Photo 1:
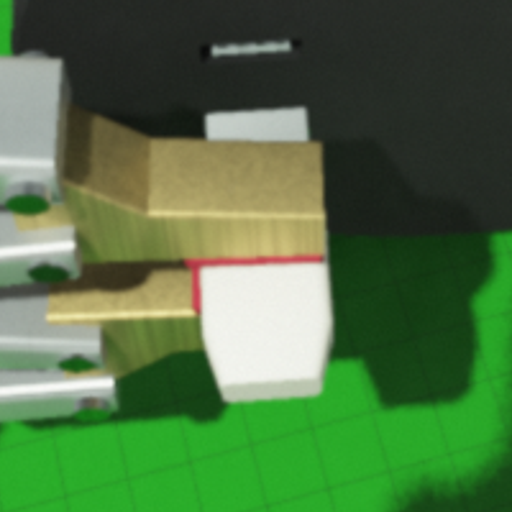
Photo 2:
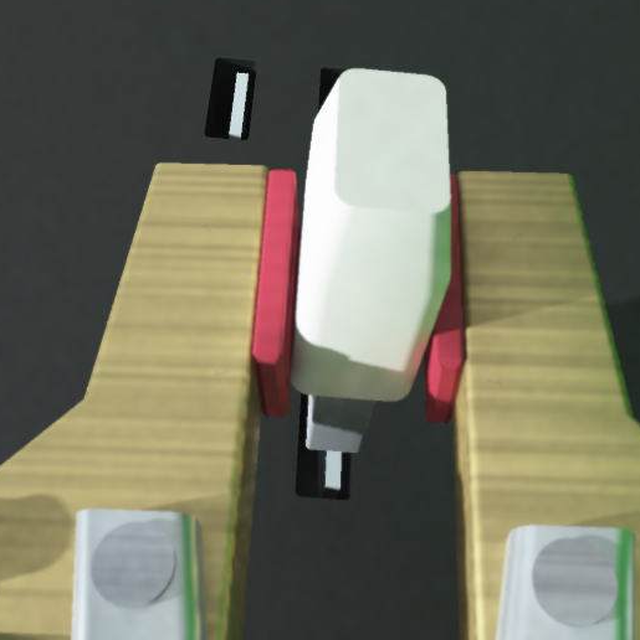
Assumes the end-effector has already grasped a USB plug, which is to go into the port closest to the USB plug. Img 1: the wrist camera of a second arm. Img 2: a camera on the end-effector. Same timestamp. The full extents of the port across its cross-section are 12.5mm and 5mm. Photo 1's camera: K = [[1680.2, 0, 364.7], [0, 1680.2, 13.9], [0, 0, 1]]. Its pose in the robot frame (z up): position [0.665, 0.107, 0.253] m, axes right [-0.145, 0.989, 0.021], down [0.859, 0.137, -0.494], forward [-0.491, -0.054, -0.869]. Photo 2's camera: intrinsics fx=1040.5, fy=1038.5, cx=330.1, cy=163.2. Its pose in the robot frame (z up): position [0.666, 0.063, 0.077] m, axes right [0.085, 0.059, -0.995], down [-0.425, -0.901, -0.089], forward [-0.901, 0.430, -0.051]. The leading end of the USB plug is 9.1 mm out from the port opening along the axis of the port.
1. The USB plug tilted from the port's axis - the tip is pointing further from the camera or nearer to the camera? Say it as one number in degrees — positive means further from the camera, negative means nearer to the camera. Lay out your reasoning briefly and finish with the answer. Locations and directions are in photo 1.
If it were straight, the USB plug would be seen about 64° from end-on
It's seen about 64° from end-on
Its rear end leans 64 - 64 = 0°
Final answer: 0

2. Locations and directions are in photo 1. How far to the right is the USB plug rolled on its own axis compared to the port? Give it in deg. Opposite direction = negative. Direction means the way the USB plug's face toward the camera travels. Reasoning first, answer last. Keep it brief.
Across its tip, its midline runs from x=206, y=121 to x=306, y=115
Matched to the port, that would run from x=206, y=121 to x=306, y=115
So it's rolled about 0°
Final answer: 0
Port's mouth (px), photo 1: x=251, y=51
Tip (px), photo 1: x=256, y=118
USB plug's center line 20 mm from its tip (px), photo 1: x=265, y=274
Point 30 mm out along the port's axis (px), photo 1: x=265, y=282
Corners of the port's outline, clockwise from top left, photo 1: x=199, y=45, x=301, y=38, x=302, y=58, x=201, y=64
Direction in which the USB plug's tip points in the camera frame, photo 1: [-0.08, -0.87, 0.49]
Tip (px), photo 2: x=335, y=385
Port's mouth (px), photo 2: x=325, y=432
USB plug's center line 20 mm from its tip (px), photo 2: x=364, y=258
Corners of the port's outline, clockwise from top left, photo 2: x=302, y=368, x=354, y=373, x=351, y=500, x=294, y=496
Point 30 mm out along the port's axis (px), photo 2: x=365, y=252
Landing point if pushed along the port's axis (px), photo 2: x=325, y=430
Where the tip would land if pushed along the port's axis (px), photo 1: x=252, y=51

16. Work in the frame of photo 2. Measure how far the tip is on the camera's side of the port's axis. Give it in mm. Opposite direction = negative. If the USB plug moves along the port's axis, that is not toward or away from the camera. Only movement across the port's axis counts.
-0.2
